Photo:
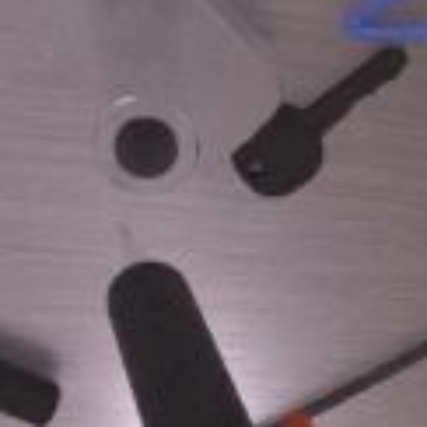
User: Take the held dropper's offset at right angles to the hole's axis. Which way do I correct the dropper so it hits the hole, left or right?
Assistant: right
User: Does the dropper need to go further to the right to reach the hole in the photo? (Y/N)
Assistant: Y
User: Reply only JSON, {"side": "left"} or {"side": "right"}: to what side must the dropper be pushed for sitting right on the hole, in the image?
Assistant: {"side": "right"}
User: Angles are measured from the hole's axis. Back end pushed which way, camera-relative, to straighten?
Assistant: Away from the camera.
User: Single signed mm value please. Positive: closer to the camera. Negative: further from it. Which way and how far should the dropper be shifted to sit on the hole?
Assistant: 11.6
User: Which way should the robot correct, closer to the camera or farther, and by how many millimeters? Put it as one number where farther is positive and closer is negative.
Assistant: -11.6 mm
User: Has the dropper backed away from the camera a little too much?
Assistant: Yes
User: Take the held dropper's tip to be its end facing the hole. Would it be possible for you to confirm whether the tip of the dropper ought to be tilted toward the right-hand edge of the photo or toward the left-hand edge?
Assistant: It ought to be tilted toward the right-hand edge.
